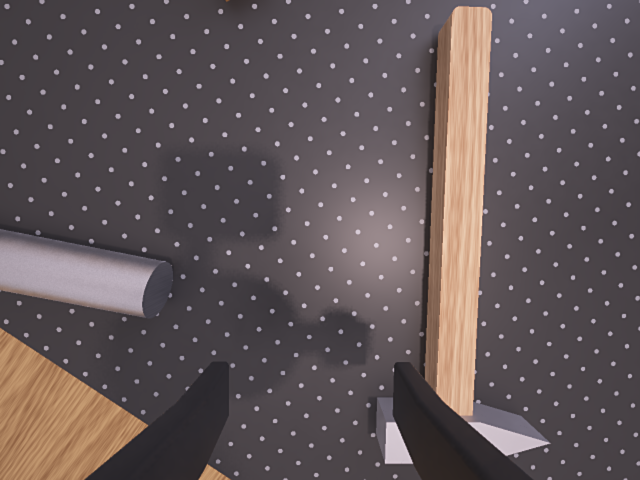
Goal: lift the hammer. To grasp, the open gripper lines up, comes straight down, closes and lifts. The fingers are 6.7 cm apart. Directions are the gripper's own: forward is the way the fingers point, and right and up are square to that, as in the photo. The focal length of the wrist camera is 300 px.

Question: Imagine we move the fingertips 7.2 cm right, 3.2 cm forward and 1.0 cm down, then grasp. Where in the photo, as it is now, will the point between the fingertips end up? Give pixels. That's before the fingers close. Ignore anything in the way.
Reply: [449, 374]

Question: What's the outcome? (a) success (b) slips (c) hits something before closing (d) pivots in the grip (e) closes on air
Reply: a

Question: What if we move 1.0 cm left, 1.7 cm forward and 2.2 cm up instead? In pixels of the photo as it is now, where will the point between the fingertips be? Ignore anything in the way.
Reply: [289, 322]

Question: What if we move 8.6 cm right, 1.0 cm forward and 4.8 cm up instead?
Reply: [508, 271]

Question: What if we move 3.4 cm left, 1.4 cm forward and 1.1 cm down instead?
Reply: [237, 397]

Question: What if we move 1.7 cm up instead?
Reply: [312, 348]
